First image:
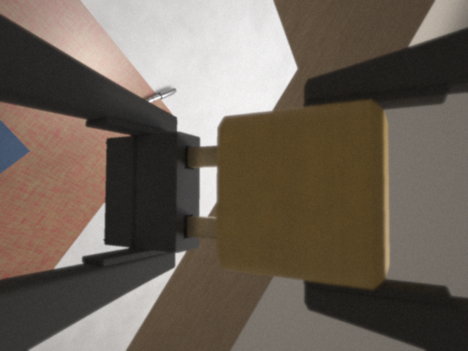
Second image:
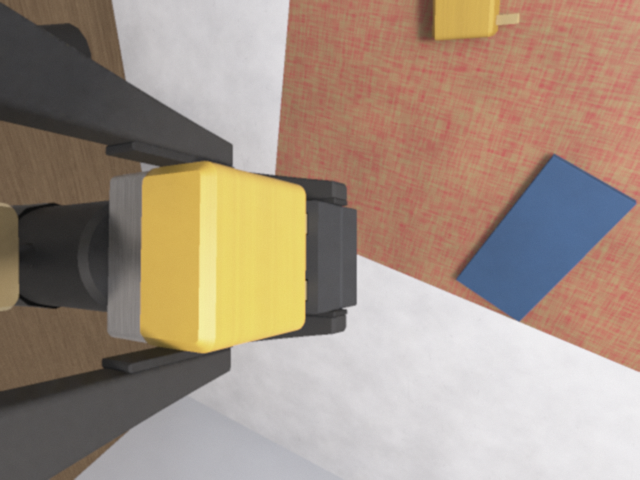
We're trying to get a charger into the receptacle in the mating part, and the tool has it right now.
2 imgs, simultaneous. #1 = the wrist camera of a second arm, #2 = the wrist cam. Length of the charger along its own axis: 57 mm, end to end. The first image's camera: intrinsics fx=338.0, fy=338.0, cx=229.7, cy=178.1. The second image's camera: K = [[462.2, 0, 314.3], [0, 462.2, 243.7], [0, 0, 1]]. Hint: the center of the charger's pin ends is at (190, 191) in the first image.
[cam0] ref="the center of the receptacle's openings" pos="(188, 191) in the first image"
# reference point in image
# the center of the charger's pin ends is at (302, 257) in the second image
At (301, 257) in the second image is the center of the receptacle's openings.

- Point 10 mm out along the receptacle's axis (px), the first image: (216, 192)
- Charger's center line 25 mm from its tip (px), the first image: (262, 192)
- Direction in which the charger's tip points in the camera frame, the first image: [-0.89, 0.01, 0.46]
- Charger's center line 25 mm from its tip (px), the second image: (256, 256)
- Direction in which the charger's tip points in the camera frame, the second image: [0.50, 0.03, 0.87]
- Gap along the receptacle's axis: 0.1 mm
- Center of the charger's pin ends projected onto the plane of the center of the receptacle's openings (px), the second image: (302, 257)
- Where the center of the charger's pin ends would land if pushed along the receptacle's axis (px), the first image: (189, 191)

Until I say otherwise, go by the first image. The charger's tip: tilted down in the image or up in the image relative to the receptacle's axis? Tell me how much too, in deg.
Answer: 0 degrees

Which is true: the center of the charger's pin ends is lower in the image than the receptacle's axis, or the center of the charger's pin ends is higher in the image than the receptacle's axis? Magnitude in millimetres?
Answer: 0.0 mm

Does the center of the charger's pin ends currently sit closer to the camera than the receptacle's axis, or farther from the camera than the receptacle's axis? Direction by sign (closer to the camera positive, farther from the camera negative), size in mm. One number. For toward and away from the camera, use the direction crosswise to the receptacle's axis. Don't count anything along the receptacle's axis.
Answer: -0.5

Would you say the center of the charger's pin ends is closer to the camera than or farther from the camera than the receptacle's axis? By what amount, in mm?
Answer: 0.5 mm farther

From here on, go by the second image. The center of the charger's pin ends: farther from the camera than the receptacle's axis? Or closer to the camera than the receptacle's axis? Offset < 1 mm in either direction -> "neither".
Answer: neither
